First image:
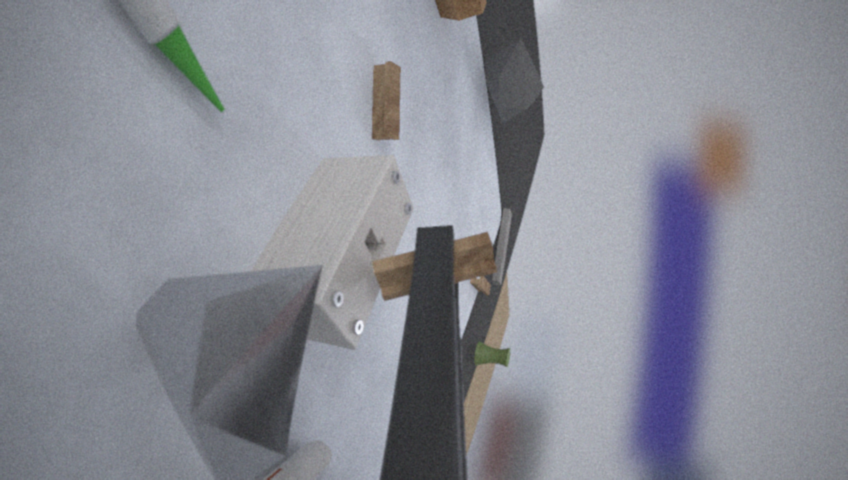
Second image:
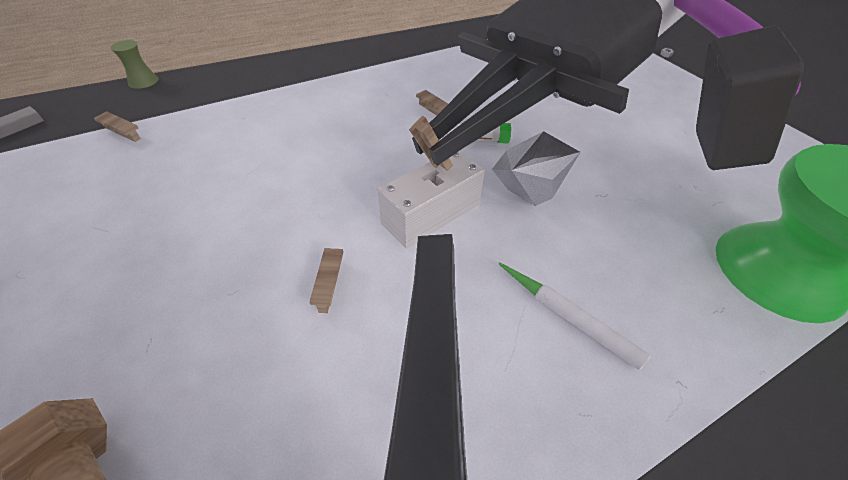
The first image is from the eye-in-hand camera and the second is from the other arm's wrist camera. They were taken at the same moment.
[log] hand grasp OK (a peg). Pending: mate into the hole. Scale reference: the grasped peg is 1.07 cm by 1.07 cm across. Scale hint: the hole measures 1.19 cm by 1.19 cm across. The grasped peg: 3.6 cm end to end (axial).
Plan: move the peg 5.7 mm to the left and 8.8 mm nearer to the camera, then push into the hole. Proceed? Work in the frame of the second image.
Not yet. Swing the peg's back end 23° to the right and 16° further from the camera, pivoting on its tip. Then make that move, and slide it straight in.
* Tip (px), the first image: (377, 278)
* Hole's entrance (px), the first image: (373, 246)
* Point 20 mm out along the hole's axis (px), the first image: (431, 250)
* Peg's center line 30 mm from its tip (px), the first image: (472, 253)
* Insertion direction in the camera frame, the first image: [-0.93, -0.06, 0.37]
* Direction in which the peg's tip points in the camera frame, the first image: [-0.97, 0.25, 0.01]
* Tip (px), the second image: (444, 164)
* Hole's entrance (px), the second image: (434, 178)
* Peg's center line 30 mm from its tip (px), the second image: (425, 133)
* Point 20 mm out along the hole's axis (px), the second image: (435, 151)
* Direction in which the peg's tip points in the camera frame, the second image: [0.38, 0.39, 0.84]
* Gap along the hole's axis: 4.4 mm
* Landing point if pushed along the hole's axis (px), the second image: (444, 169)
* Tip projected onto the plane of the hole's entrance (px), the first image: (365, 276)

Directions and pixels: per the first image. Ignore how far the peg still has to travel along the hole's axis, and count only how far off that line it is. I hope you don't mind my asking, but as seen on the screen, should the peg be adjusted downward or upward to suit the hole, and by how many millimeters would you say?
Upward, 9.7 mm

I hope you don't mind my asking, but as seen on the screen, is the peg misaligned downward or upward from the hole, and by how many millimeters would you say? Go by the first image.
Downward, 9.7 mm
